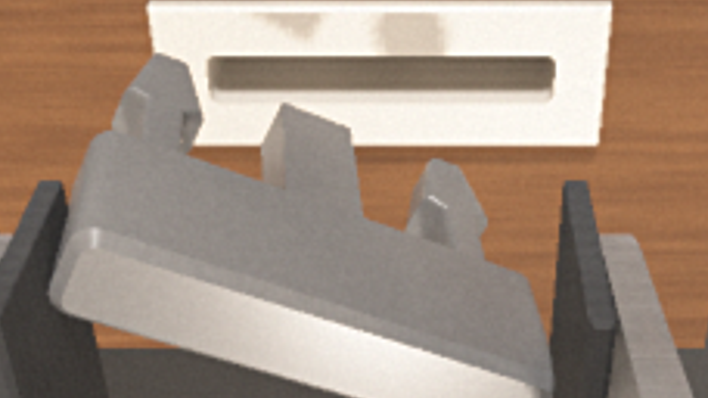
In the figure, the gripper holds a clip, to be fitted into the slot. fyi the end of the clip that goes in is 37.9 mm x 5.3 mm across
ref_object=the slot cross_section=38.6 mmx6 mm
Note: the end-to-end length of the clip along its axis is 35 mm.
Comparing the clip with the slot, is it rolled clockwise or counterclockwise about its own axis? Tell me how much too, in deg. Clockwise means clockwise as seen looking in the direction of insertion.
Clockwise, 27 degrees

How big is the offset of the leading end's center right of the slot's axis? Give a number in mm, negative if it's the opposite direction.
-7.3

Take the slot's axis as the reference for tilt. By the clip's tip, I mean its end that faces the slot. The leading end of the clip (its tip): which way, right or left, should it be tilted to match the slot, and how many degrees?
Right, 7°

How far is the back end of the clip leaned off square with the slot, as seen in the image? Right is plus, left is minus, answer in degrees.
7°

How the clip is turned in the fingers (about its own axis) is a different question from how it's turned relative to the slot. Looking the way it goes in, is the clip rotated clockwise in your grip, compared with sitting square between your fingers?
Yes

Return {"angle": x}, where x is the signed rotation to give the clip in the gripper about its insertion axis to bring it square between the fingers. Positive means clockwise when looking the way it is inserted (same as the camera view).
{"angle": -27}

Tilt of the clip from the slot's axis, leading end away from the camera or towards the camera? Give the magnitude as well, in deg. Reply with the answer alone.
Away, 1 degree

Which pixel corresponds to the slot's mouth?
(381, 80)

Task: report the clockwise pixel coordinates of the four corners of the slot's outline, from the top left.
(204, 55), (556, 55), (553, 104), (210, 104)

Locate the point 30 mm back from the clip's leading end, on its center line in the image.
(319, 316)

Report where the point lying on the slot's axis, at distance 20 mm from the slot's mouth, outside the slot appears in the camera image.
(375, 177)

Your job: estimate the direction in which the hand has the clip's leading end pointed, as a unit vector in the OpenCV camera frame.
[-0.12, -0.57, 0.81]

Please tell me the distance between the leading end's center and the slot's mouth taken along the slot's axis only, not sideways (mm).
12.2 mm

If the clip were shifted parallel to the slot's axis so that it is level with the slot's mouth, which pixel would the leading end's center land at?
(314, 77)

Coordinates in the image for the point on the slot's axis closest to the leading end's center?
(377, 136)
